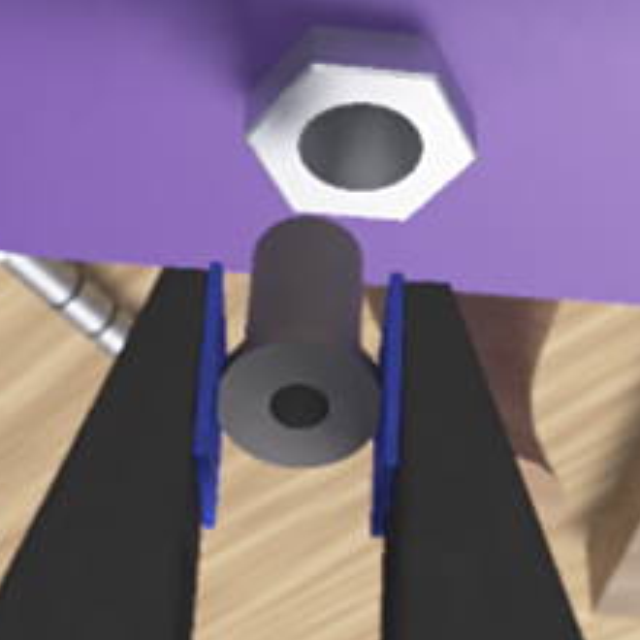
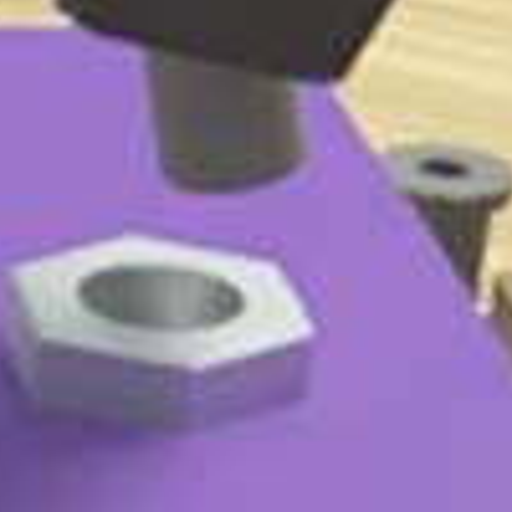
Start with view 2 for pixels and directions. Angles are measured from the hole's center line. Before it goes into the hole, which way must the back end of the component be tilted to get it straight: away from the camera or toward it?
The back end must be tilted 5.2° away from the camera.
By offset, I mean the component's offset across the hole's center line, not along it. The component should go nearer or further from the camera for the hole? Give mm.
Further, 3 mm.
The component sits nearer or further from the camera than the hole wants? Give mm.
Nearer, 3 mm.
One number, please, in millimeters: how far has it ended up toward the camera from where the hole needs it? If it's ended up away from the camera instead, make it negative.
+3 mm
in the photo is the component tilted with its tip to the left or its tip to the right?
right
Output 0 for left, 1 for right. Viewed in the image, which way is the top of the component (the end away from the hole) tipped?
0
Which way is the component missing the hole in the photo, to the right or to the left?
It's missing it to the right.
